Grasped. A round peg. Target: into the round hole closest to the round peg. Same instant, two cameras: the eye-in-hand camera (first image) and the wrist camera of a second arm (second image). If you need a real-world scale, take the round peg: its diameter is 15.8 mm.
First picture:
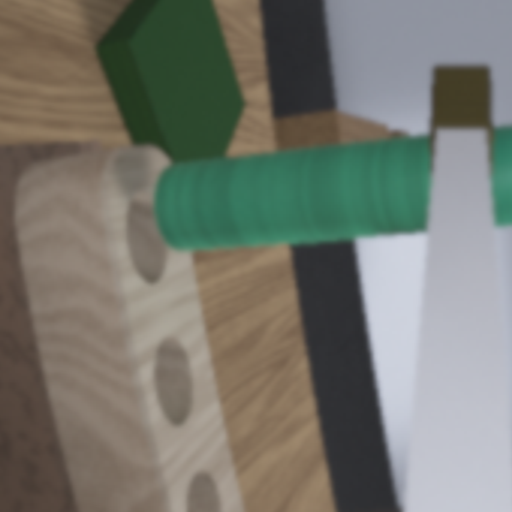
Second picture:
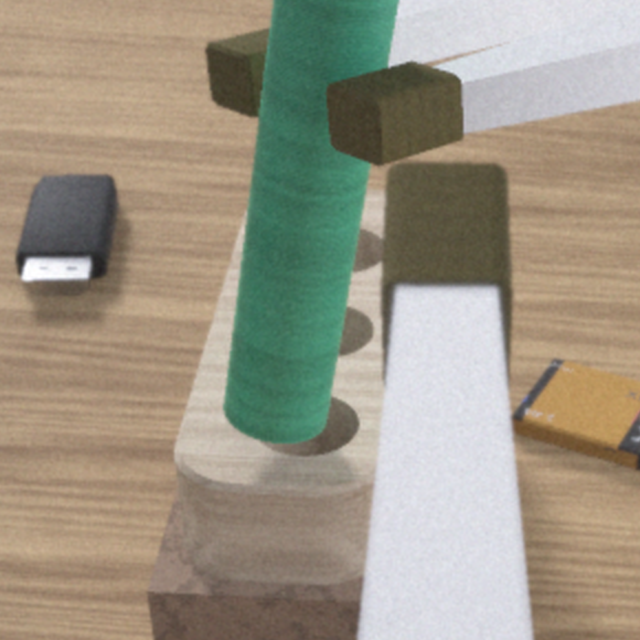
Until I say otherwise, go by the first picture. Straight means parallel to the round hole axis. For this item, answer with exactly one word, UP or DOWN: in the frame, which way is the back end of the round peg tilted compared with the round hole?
DOWN
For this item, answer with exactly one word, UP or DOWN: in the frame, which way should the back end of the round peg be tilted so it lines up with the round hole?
UP
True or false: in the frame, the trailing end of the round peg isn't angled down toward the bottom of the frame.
False
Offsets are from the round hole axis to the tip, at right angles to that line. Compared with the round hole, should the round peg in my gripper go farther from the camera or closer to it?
It should go closer to the camera.
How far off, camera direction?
3.8 mm too far from the camera.
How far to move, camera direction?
3.8 mm toward the camera.
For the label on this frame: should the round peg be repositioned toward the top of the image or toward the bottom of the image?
Bottom
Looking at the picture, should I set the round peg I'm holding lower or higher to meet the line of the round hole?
lower
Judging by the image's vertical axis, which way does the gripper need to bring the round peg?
Down
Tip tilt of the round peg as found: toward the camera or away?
As found, the tip is tilted 9° away from the camera.
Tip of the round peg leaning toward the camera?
No
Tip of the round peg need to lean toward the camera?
Yes
